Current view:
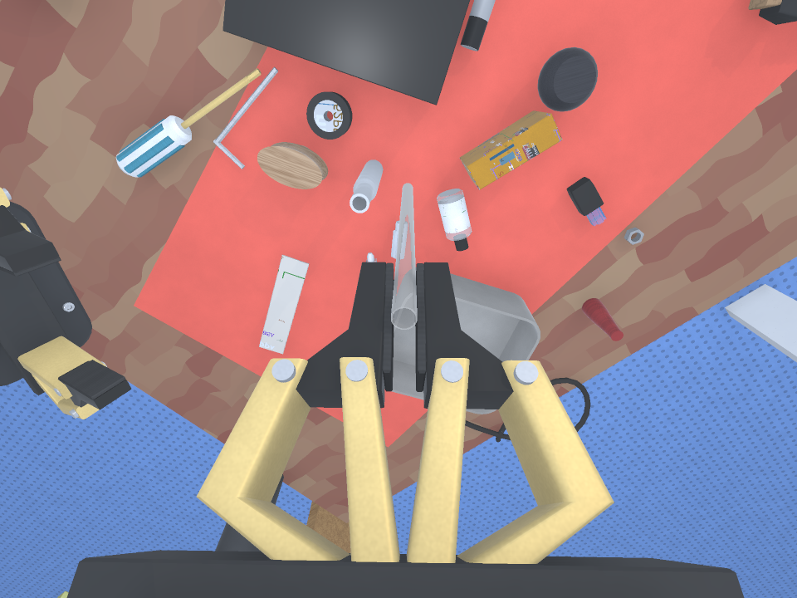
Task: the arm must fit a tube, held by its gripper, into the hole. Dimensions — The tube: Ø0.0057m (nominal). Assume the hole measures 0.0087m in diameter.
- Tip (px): (407, 188)
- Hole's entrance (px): (359, 203)
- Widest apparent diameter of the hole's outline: 15 px
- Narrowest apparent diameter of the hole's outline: 14 px
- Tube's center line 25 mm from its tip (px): (407, 198)
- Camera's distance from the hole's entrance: 24.6 cm
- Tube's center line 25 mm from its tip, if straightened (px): (407, 199)
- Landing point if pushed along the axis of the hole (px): (407, 180)
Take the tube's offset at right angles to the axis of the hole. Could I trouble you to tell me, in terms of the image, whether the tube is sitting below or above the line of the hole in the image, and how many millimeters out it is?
Above, 13.7 mm
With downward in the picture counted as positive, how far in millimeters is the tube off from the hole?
-13.7 mm
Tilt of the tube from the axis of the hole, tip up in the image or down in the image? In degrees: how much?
1 degree down
